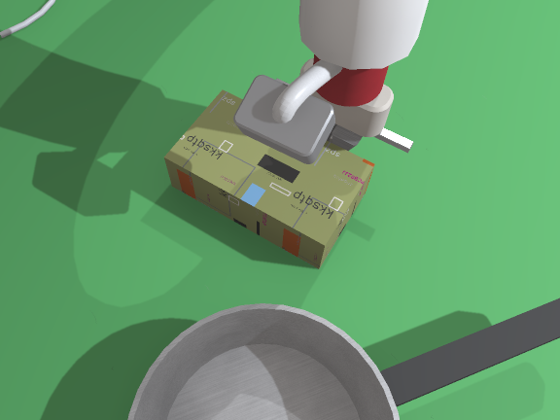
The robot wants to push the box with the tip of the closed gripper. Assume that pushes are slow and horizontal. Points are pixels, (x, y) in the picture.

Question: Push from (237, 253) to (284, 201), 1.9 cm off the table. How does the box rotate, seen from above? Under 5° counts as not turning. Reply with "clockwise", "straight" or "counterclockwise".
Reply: counterclockwise
